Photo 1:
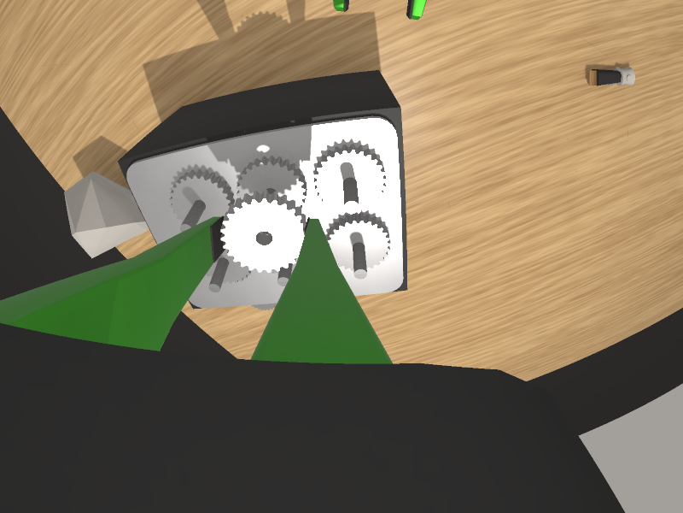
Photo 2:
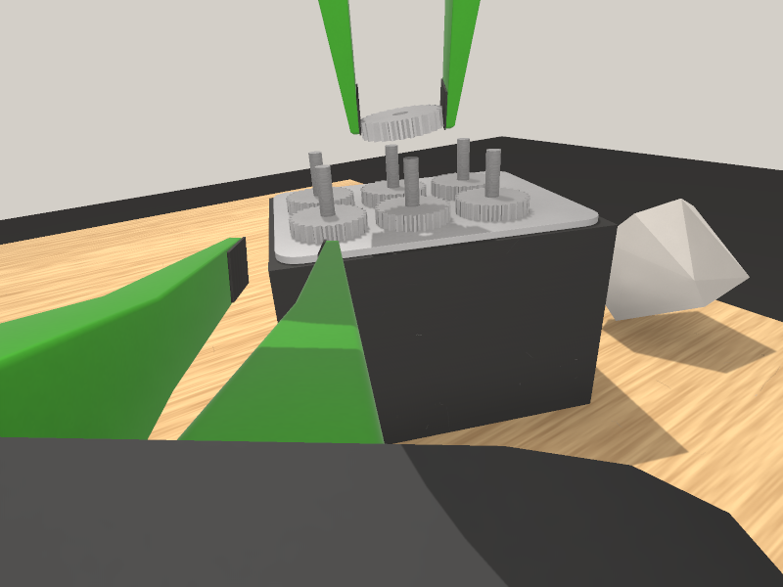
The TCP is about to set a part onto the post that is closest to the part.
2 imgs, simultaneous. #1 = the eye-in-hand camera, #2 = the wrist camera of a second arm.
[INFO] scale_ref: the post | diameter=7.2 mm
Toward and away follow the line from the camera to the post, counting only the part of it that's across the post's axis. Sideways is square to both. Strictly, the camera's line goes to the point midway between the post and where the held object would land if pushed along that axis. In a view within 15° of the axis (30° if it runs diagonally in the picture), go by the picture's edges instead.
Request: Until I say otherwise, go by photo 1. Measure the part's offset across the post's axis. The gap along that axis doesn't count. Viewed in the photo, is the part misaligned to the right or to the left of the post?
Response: Right
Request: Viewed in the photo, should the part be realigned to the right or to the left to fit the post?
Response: Left
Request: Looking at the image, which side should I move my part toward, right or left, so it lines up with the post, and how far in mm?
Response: Left, 2.2 mm
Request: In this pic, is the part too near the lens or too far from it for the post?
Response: Too near
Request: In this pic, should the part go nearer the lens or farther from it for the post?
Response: Farther
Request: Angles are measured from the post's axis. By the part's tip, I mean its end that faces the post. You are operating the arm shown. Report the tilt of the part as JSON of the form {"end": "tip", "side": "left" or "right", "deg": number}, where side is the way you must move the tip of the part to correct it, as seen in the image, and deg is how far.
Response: {"end": "tip", "side": "right", "deg": 5}
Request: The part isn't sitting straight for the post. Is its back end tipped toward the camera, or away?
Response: Toward
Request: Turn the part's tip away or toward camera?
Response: toward
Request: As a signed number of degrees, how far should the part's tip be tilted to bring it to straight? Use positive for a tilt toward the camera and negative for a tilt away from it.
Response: +5°
